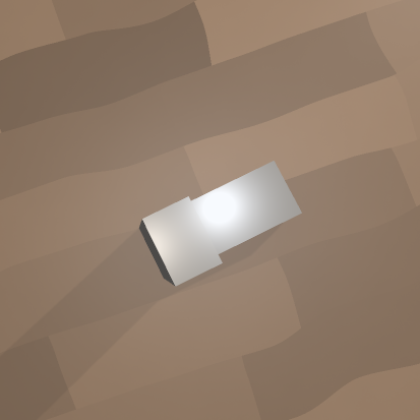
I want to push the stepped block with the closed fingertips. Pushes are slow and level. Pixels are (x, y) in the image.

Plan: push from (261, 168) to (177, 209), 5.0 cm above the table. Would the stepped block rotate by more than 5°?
Yes
